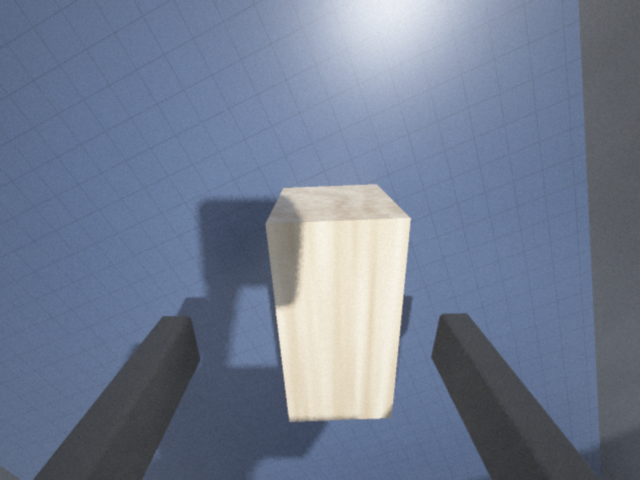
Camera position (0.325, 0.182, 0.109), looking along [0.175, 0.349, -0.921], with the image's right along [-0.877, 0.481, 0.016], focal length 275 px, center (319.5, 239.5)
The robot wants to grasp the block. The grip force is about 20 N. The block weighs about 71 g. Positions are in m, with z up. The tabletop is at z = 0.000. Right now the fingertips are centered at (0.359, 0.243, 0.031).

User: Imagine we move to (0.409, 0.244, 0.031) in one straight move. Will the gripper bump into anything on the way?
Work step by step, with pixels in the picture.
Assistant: Path of the gripper's tip: (316, 335) to (207, 386)
Height above the table: 0.031 m to 0.031 m
After 0.019 m, a finger hits the block at (392, 399).
Answer: Yes.
